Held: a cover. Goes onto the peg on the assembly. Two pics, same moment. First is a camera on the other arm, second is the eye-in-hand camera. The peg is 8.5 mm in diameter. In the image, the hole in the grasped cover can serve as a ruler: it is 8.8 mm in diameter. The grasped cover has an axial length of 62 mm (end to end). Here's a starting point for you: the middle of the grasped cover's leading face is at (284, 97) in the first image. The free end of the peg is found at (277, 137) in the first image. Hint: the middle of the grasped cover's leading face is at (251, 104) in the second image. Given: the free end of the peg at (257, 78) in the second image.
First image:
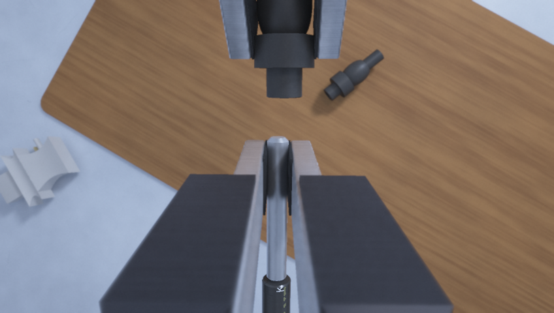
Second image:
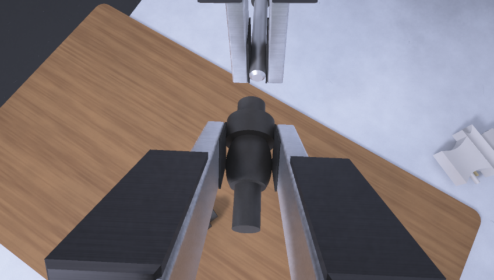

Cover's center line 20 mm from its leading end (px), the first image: (284, 43)
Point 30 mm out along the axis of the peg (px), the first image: (278, 58)
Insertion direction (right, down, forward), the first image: [-0.01, 0.98, 0.22]
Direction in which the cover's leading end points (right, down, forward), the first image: [0.00, 0.97, 0.23]
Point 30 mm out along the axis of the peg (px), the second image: (254, 126)
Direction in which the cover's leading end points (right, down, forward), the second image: [0.04, -0.85, 0.52]
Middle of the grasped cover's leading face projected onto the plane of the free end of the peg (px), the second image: (252, 80)
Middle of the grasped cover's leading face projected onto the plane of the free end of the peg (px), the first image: (283, 136)

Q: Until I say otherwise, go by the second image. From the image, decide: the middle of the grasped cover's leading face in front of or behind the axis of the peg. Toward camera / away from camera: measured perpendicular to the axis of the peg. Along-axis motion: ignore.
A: Behind

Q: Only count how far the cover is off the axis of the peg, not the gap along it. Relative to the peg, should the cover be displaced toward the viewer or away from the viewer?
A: Toward the viewer
